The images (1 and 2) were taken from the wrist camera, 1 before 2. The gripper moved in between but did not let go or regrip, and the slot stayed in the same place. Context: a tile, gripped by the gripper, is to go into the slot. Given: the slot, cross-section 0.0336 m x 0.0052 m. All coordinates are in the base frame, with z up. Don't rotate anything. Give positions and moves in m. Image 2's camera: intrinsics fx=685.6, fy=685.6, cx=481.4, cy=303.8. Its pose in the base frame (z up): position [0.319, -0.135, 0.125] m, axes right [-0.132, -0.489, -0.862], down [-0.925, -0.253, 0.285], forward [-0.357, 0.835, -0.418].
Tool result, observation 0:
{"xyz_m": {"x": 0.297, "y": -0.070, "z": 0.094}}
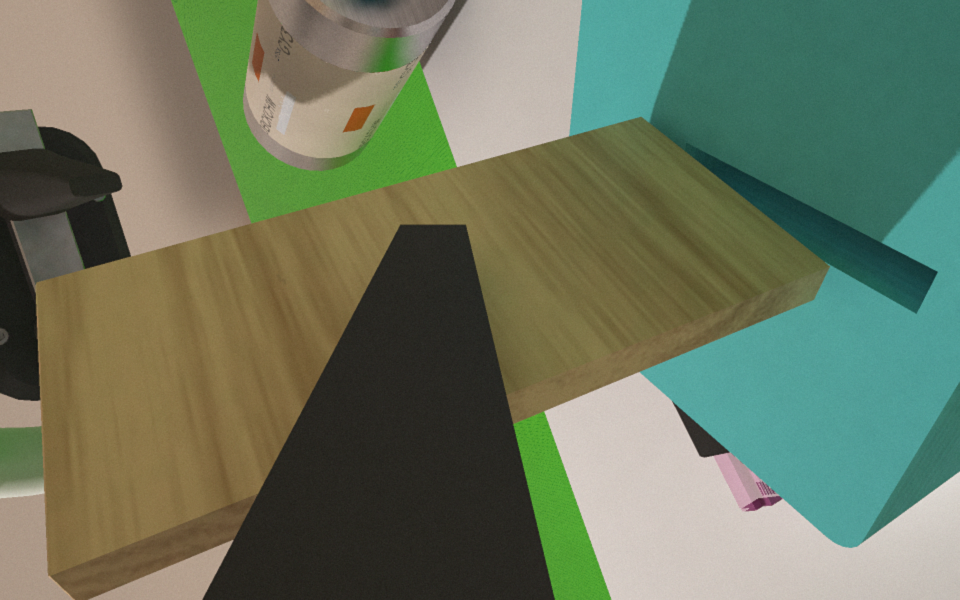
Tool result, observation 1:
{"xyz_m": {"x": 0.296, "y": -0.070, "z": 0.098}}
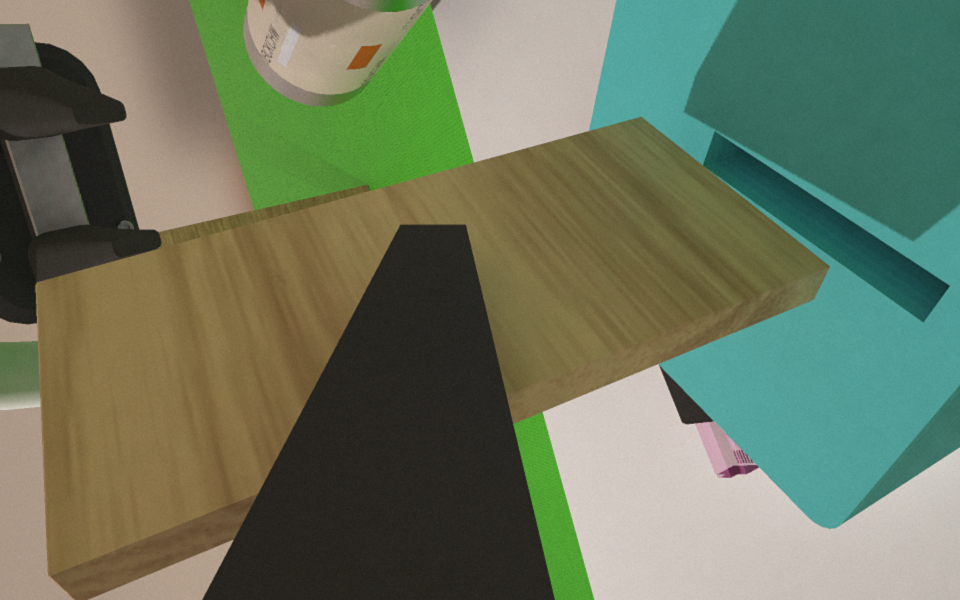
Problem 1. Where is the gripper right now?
{"x": 0.296, "y": -0.070, "z": 0.098}

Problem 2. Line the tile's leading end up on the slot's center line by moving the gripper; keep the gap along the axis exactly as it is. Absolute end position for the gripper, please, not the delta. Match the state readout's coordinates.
{"x": 0.293, "y": -0.077, "z": 0.098}
